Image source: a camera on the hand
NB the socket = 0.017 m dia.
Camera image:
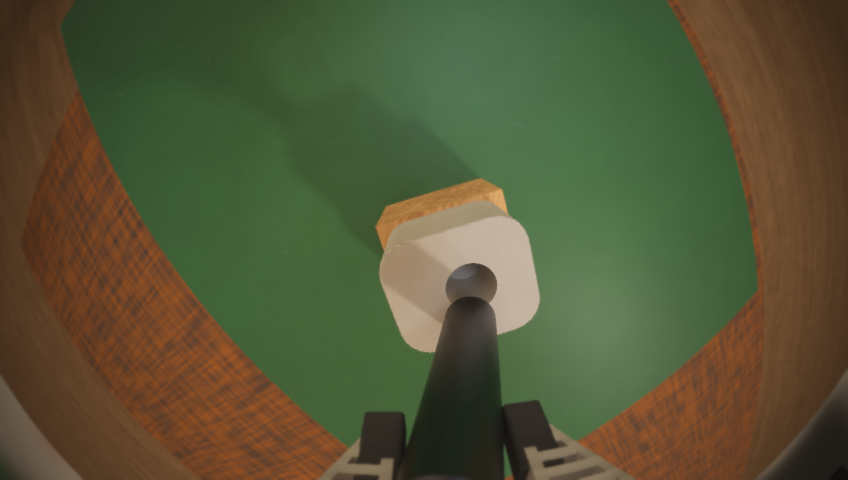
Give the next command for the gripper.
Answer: Tilt the gripped tube's rear end 8.2° to the right and 8.5° away from the viewer, pivoting on its leading end. Shift the gripped tube 3.7 mm to the right and 9.3 mm toward the viewer. Then push it straight in.
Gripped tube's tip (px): (470, 320)
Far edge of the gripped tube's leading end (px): (476, 341)
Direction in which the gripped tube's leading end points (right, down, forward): [0.17, -0.17, 0.97]
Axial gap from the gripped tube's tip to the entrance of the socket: 3.7 mm
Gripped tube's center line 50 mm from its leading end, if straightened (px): (503, 438)
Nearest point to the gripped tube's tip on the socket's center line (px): (473, 292)
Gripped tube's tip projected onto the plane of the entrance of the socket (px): (468, 314)
